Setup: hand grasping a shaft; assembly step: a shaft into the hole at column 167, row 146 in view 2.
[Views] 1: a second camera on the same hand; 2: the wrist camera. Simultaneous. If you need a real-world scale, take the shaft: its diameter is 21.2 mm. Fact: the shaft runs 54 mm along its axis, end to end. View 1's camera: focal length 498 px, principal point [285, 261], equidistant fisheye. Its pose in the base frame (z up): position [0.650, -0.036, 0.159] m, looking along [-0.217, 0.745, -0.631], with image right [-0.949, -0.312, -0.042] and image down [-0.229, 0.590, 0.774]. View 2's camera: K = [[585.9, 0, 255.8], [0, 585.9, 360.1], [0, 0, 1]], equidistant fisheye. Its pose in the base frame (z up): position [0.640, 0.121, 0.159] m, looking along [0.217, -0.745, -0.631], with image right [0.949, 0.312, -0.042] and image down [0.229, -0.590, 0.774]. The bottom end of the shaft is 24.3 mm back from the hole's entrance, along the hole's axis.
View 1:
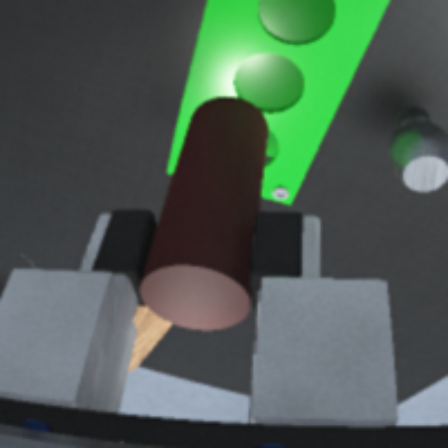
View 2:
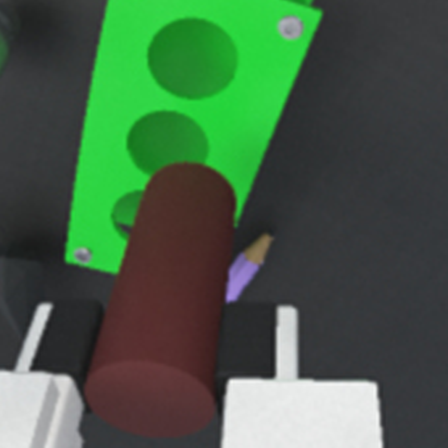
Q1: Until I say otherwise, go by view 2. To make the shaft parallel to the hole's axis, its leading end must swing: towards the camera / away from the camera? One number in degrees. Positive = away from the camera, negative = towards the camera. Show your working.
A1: Leading end at [189, 201]
50 mm back along its center line: [153, 380]
If it were straight, that would be at [153, 380]
The difference has a component of 0.0 px away from the camera
At about 3.59 px/mm, that's 0.0 / 3.59 = 0.0 mm
Its back end leans asin(0.0 / 50) = 0° that way
Answer: 0
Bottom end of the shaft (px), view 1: [228, 129]
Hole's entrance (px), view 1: [269, 84]
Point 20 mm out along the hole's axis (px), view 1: [264, 121]
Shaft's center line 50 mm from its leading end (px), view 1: [198, 281]
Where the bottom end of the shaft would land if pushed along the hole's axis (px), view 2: [202, 147]
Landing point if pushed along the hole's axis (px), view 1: [239, 83]
